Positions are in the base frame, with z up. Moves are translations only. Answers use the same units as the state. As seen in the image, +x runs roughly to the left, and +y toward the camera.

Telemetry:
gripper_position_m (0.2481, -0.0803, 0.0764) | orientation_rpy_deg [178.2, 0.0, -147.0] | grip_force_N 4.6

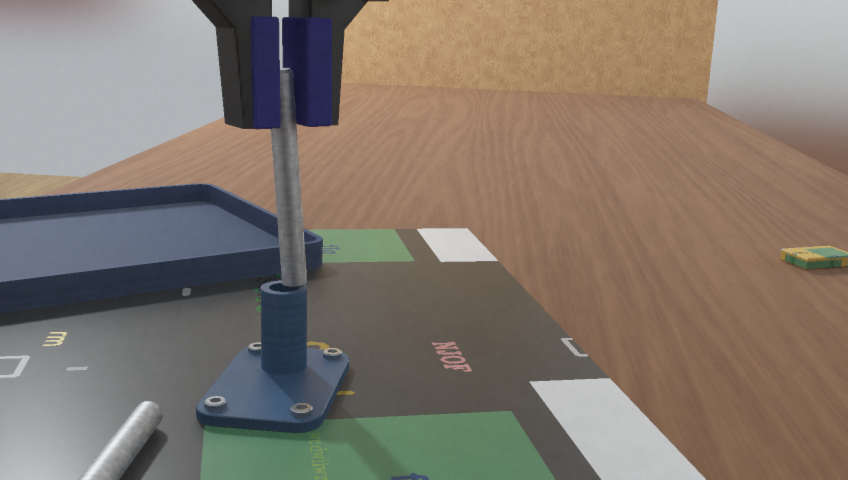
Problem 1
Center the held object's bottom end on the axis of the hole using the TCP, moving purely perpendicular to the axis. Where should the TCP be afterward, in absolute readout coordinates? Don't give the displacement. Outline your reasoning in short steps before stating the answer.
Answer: Now at (0.2481, -0.0803, 0.0764)
Move by (0.0029, 0.0014, 0.0000)
x: 0.2481 + 0.0029 = 0.2510
y: -0.0803 + 0.0014 = -0.0789
z: 0.0764 + 0.0000 = 0.0764
Final answer: (0.2510, -0.0789, 0.0764)
